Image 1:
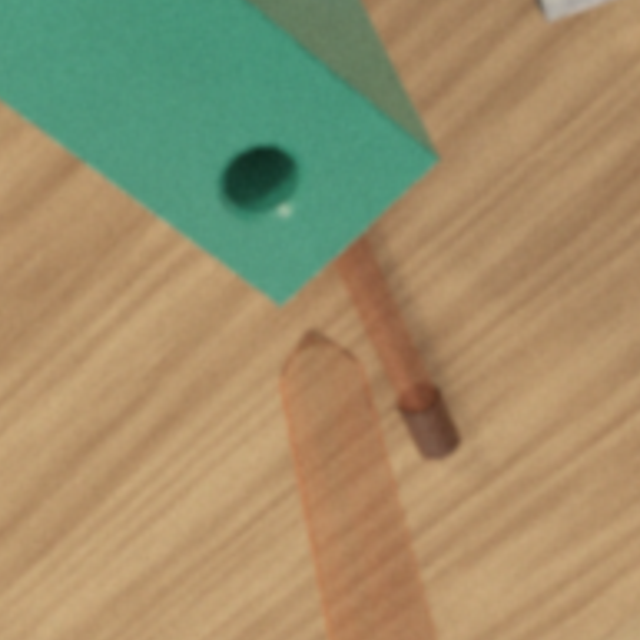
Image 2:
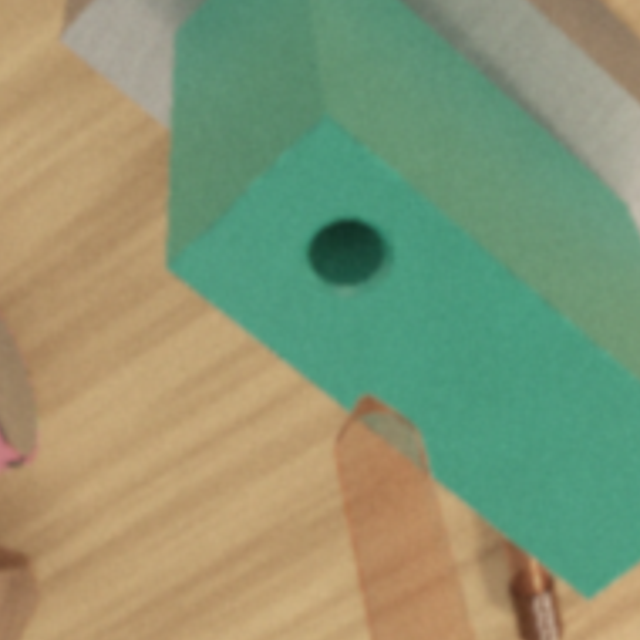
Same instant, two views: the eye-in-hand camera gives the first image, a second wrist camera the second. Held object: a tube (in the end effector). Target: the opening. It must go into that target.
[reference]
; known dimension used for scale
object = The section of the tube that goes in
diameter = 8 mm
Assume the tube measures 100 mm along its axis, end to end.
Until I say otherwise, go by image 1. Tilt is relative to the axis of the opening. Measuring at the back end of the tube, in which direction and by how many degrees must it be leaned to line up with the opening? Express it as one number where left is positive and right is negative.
-2.5°
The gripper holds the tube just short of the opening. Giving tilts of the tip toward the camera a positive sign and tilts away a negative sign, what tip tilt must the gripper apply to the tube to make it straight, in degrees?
+1.6°
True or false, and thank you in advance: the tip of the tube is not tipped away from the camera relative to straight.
False
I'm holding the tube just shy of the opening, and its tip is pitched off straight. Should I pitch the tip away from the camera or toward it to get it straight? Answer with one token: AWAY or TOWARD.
TOWARD
